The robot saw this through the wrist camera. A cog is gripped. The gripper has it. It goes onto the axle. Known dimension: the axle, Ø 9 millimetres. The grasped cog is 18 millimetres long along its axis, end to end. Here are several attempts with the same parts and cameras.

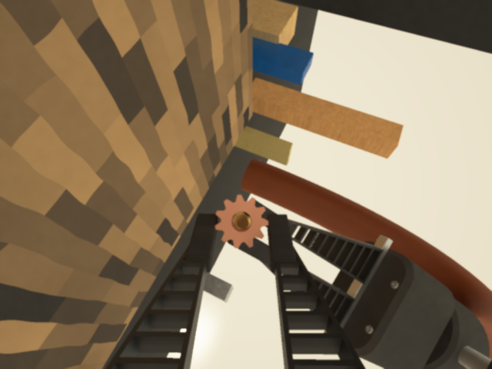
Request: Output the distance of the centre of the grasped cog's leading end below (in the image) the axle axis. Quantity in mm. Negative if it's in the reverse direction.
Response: -1.8
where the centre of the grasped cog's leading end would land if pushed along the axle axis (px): [242, 219]

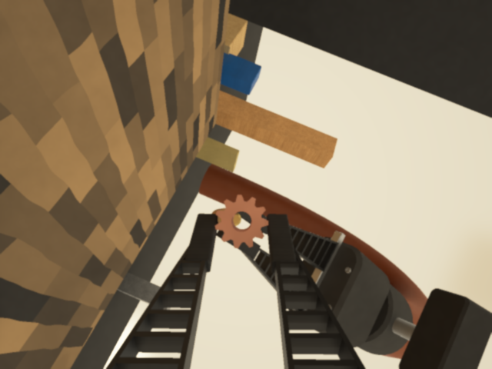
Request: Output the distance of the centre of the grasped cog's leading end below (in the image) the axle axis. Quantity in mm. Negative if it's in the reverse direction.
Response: 0.0
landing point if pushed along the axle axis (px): [234, 219]

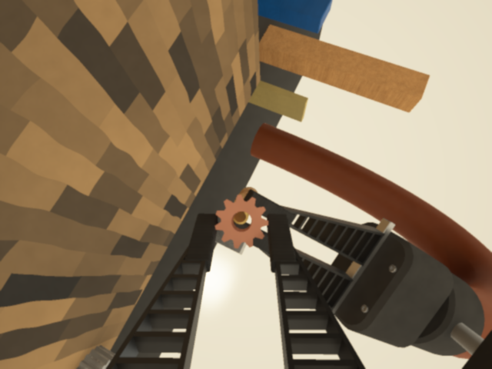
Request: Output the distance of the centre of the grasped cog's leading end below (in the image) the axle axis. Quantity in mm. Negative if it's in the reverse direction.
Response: +1.1
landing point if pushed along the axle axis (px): [242, 218]
